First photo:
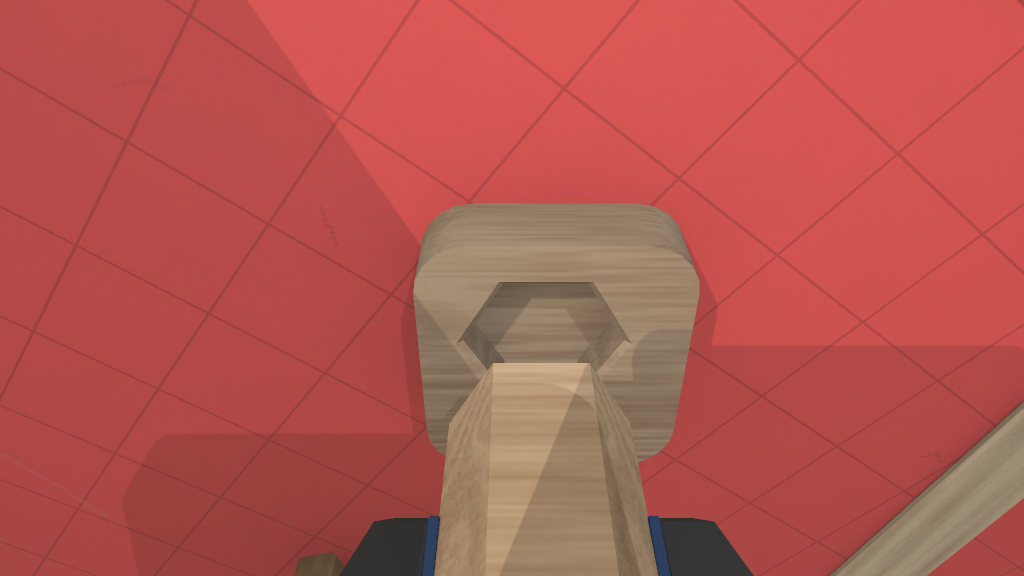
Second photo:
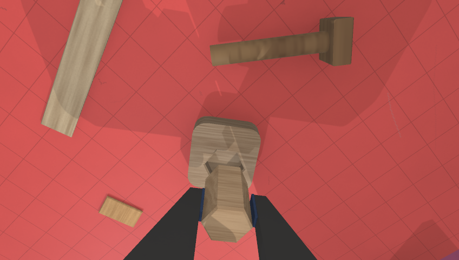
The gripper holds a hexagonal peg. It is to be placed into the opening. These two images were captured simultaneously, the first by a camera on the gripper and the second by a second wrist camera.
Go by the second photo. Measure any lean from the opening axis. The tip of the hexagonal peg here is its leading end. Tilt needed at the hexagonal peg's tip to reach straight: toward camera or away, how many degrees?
Away, 2°
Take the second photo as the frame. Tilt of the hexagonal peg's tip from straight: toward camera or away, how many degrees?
Toward, 2°
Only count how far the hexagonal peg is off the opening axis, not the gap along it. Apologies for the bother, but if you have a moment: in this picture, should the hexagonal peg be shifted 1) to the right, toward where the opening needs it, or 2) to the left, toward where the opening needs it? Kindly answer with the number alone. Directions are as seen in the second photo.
2
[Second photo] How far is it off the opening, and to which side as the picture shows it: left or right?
1.1 mm to the right
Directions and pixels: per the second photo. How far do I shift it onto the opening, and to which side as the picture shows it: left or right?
1.1 mm to the left
